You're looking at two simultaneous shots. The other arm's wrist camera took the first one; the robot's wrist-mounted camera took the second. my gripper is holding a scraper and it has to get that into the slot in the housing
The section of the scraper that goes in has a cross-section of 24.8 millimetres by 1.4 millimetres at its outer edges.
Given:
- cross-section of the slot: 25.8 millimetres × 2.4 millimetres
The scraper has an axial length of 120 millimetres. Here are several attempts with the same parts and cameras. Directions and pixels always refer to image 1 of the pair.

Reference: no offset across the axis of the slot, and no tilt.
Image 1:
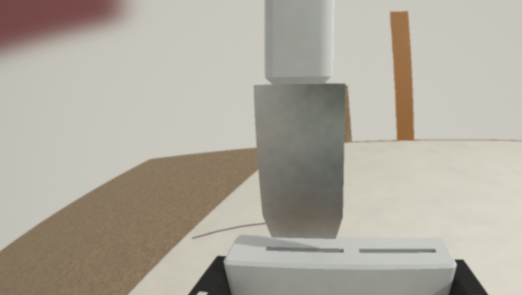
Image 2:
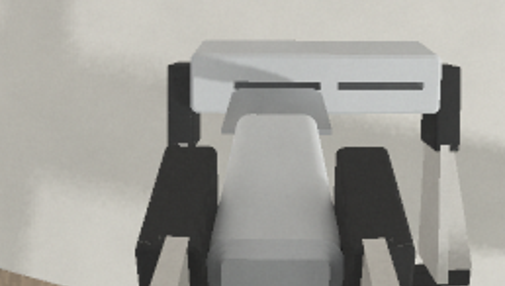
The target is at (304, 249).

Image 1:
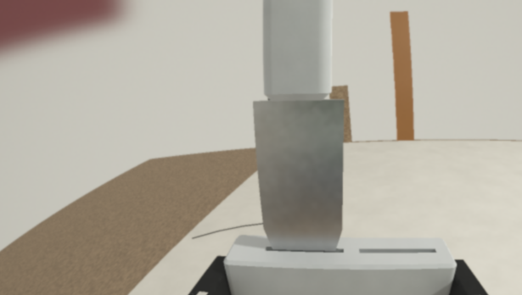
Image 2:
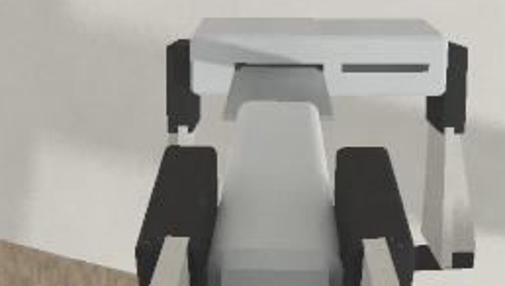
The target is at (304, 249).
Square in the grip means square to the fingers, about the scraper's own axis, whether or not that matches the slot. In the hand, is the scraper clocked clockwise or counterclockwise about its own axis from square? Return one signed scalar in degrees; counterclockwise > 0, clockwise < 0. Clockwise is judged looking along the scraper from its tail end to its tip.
0

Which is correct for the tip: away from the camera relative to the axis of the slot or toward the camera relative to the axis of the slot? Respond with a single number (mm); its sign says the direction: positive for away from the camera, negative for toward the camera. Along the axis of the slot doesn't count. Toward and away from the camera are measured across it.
0

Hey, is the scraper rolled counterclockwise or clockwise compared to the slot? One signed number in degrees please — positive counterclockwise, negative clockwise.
0

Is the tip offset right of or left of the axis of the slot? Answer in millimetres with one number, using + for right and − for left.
0

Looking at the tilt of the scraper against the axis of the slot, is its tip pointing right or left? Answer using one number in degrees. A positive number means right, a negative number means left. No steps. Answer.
0

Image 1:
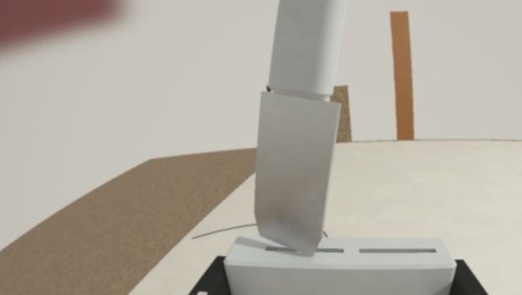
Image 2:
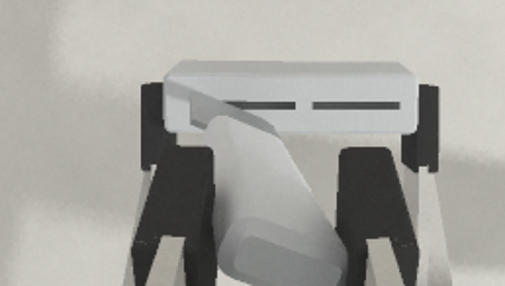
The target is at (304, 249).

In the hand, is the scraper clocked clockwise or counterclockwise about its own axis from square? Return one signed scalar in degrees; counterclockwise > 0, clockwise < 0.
-24

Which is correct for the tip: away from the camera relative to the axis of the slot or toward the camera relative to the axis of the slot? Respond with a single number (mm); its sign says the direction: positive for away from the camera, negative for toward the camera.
+1

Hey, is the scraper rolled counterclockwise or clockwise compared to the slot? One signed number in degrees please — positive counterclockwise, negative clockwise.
-24

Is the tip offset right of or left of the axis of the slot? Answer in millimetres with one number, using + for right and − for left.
-6

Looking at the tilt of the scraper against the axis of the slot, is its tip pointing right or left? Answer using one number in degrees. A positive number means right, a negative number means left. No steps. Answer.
-7

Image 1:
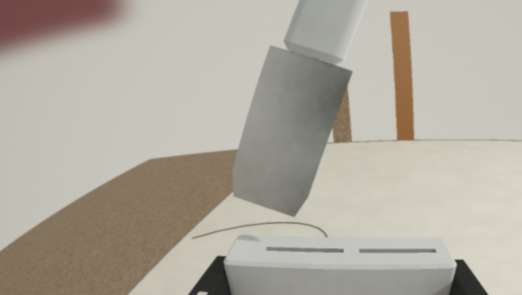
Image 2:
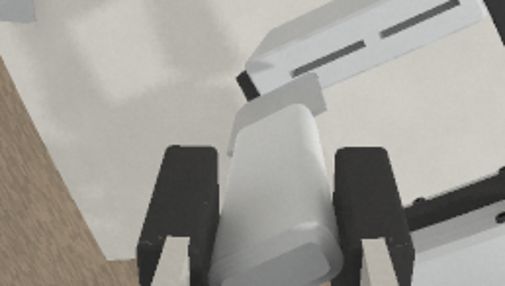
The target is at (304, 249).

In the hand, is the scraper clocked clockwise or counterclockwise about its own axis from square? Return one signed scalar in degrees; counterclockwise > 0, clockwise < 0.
+27

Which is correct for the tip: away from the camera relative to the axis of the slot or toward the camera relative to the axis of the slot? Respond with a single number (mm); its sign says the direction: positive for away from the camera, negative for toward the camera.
+4

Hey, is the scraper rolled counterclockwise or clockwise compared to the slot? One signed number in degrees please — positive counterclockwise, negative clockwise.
-1

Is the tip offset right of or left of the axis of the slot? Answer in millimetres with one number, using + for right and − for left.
-12

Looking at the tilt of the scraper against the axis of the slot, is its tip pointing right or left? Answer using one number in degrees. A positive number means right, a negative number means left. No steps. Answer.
-19

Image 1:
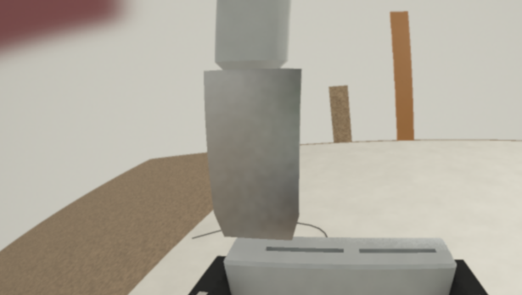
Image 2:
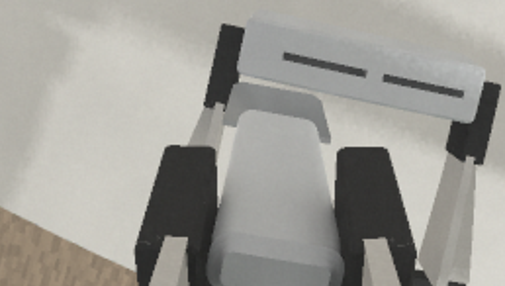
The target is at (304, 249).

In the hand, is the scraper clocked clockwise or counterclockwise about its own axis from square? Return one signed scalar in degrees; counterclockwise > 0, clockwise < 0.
-10

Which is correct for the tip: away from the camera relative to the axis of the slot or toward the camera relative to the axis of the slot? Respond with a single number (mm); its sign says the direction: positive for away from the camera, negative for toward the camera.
-6

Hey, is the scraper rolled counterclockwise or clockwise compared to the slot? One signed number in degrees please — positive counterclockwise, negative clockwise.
+2

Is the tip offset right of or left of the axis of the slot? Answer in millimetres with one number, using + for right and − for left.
-14

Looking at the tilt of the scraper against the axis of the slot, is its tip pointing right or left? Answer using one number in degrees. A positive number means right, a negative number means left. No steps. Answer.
-2
